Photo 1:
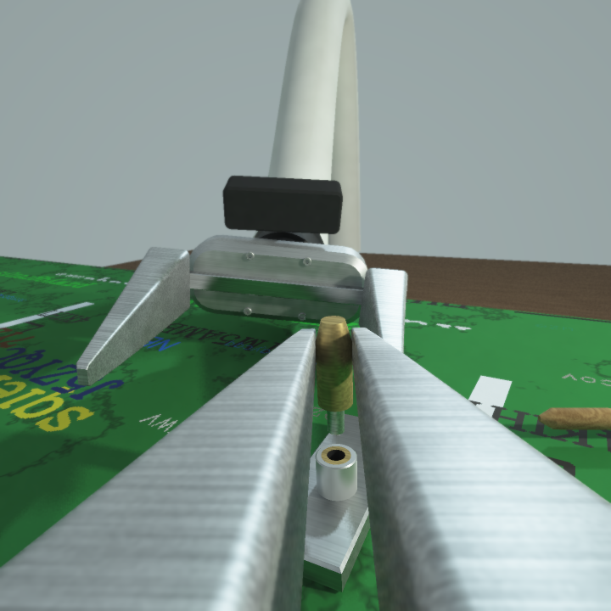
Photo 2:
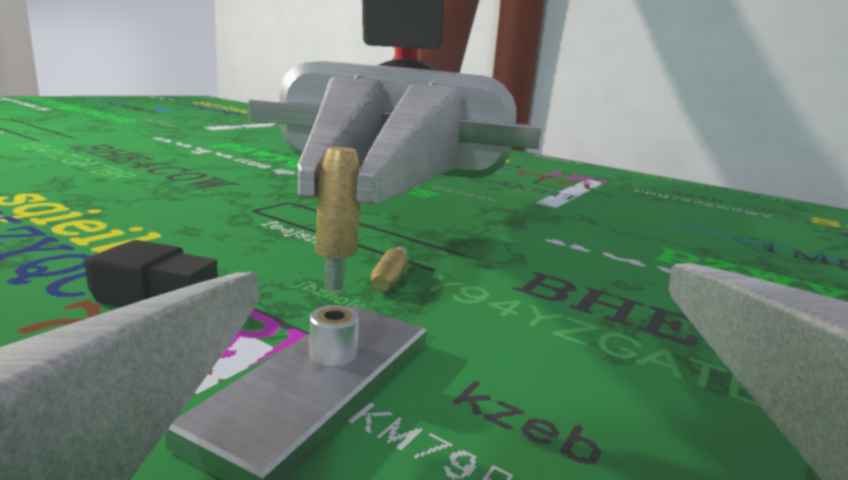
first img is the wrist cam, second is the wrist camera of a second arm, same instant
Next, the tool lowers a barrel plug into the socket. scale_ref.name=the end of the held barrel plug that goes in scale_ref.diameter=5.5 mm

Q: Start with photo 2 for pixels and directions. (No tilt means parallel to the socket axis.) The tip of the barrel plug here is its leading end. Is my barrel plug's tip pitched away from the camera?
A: No.
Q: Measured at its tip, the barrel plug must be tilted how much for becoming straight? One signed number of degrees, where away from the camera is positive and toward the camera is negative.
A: +3°
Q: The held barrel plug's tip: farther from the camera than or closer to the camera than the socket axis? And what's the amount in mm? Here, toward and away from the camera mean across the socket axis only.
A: closer, 1 mm
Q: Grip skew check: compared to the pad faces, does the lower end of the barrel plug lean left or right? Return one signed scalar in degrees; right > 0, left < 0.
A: 0
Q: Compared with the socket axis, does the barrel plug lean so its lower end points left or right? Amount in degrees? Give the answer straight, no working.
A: left, 1°
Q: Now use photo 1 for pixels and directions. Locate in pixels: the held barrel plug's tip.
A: [336, 431]
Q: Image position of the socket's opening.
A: [336, 455]
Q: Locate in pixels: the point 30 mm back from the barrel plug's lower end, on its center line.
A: [333, 346]
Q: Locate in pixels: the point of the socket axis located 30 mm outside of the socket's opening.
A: [333, 370]
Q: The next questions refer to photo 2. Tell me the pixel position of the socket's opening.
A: [334, 315]
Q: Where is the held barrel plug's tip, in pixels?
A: [334, 289]
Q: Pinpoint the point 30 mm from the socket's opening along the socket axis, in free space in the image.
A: [338, 212]
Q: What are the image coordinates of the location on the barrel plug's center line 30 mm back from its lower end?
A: [340, 181]
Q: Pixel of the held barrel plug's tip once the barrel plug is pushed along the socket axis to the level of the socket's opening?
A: [333, 316]
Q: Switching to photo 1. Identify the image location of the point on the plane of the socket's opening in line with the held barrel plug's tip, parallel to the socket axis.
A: [336, 453]
